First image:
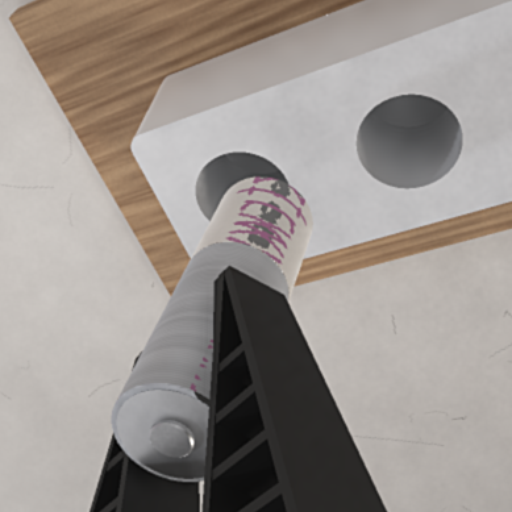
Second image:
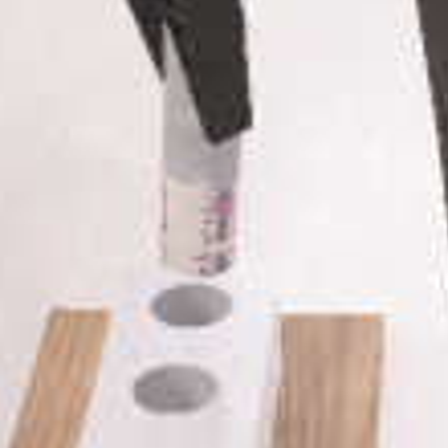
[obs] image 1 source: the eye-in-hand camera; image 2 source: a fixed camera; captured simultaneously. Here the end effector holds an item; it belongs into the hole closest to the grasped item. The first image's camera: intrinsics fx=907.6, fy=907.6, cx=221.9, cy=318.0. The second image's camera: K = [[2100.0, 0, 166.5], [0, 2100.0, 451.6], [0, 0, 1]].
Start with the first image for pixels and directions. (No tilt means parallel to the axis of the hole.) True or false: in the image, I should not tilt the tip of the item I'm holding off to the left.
False
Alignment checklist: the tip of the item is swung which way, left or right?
right
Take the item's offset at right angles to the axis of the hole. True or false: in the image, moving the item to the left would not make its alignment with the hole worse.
True
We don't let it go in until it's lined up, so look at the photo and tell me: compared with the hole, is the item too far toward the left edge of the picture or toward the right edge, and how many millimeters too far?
Toward the right edge, 6 mm
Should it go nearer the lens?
No
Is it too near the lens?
Yes
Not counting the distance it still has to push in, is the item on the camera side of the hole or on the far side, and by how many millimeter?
On the camera side, 9 mm.
